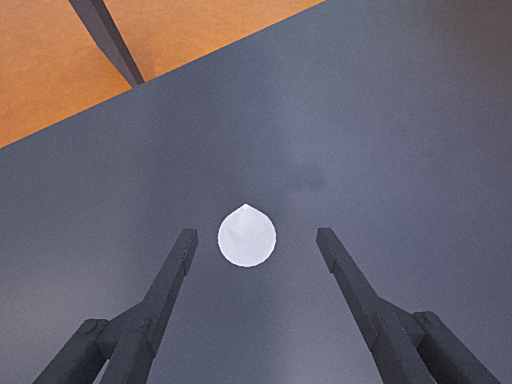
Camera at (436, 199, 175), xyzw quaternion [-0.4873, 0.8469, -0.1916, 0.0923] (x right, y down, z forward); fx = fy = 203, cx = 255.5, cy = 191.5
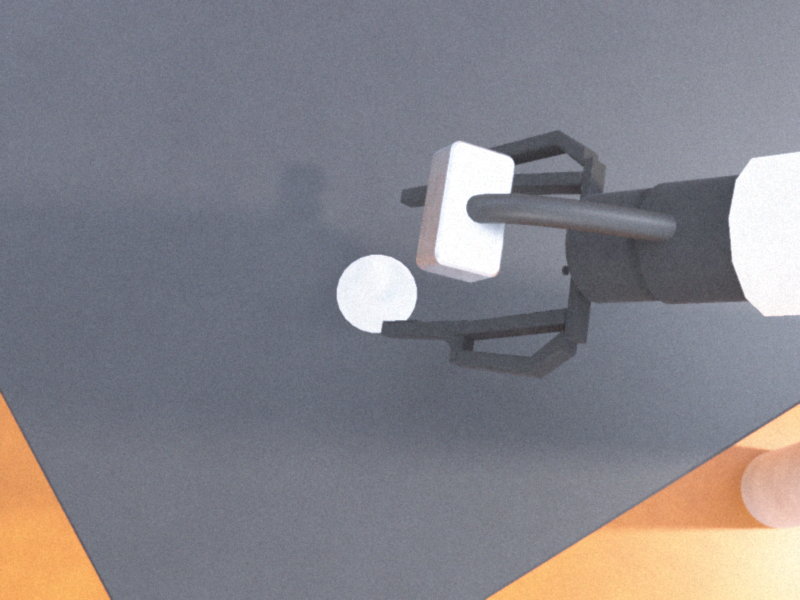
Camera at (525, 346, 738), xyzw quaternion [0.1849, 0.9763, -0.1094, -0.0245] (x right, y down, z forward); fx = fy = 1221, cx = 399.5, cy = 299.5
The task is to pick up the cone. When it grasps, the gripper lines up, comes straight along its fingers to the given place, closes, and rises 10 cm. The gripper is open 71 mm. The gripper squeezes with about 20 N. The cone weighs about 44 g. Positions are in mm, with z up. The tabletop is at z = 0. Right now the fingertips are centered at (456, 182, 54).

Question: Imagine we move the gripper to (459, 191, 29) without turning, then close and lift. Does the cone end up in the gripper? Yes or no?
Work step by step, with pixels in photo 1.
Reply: Open fingertips: (191, 247) and (292, 245)
Their height above the table: 29 mm
Way in: clear.
The fingers overlap it by 4 mm from their tips.
They meet a corner or a slope.
That's too steep for friction to hold.
Answer: No

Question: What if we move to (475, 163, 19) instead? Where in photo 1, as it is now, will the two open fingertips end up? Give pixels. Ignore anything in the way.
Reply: (220, 214) and (307, 213)

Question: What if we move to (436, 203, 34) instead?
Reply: (187, 288) and (300, 286)

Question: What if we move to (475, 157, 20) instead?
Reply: (227, 210) and (314, 209)

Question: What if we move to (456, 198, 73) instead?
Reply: (158, 243) and (302, 242)
